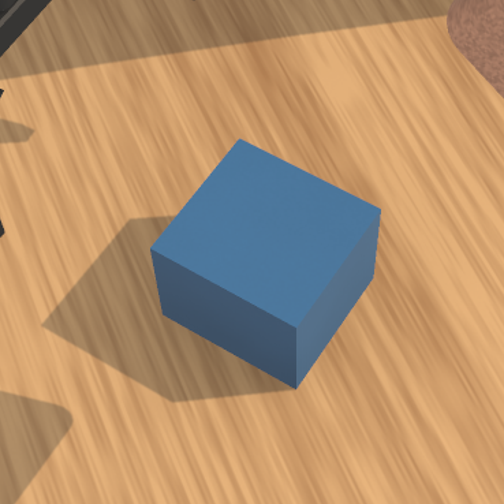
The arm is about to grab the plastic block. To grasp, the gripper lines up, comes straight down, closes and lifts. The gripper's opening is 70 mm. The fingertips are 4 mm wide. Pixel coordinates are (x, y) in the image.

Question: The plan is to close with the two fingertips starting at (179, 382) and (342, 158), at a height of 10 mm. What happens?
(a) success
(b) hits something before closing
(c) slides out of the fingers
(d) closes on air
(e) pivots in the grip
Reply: a
